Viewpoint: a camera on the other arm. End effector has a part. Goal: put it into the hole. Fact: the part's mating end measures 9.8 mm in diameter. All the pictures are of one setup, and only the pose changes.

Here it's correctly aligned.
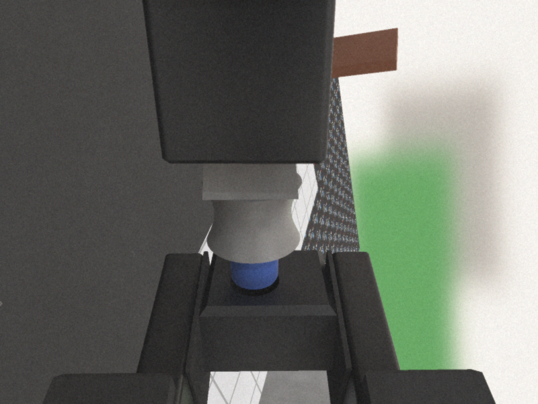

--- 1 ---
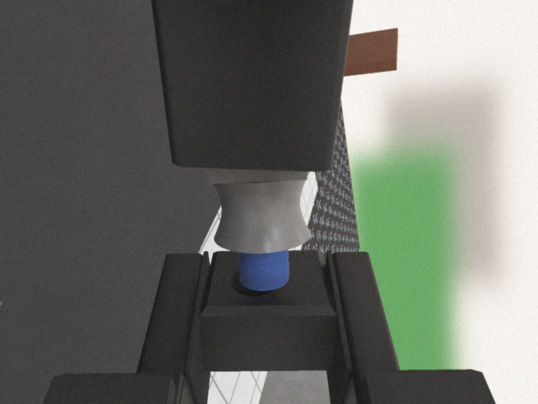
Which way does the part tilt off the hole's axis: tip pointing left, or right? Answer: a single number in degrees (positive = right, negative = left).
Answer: 1.7
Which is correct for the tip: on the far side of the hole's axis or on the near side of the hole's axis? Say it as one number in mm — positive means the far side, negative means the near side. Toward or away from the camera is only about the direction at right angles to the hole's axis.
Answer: -4.1
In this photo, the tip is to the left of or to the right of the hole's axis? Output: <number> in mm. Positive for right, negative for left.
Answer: 2.0
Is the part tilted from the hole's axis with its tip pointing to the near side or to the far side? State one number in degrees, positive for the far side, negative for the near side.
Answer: -10.8
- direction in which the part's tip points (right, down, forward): [0.04, 0.97, 0.25]
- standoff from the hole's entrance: 3.1 mm

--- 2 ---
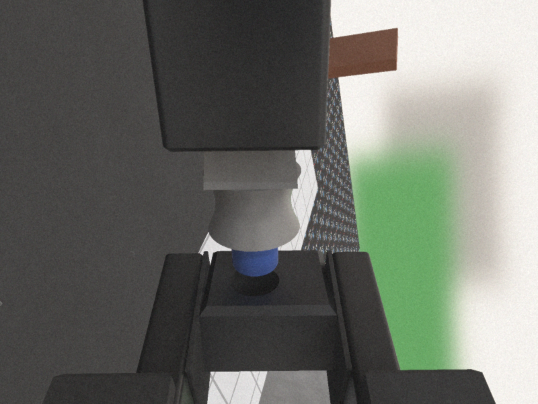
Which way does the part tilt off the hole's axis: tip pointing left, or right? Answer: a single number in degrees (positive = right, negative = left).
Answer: 0.4
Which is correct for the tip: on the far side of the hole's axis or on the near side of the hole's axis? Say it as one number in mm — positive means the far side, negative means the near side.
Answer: 2.6
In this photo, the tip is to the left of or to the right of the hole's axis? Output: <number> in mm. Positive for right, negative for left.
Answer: 0.2
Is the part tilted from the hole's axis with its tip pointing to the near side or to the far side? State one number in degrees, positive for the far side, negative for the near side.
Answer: 2.2
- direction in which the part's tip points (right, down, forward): [0.01, 0.89, 0.46]
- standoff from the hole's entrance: 2.6 mm

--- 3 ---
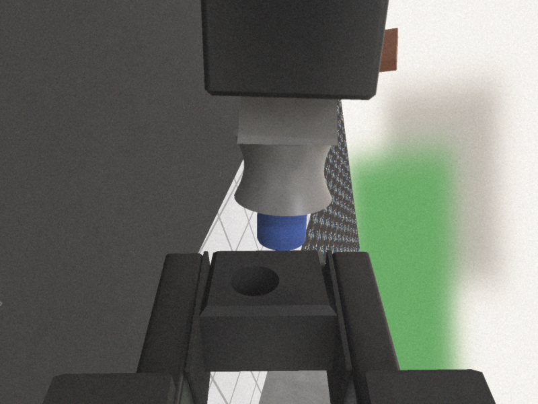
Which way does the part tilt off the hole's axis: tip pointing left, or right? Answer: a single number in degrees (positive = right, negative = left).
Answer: -1.5
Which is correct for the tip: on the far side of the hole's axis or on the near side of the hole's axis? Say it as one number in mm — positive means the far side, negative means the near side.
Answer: 0.1
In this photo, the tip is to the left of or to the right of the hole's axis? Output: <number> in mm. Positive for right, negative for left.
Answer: 5.5
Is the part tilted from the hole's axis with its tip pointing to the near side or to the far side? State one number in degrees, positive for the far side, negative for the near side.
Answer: -2.8
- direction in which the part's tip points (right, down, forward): [-0.02, 0.92, 0.38]
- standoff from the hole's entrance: 9.9 mm
